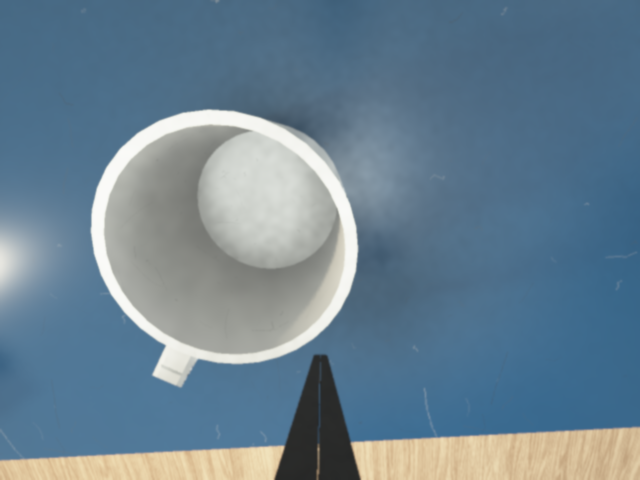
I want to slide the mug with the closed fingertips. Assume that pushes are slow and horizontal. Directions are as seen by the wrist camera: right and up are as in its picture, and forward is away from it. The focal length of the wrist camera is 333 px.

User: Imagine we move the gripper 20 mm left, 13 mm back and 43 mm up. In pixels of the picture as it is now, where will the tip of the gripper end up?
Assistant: [275, 270]

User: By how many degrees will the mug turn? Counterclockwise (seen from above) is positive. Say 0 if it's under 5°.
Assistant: 0
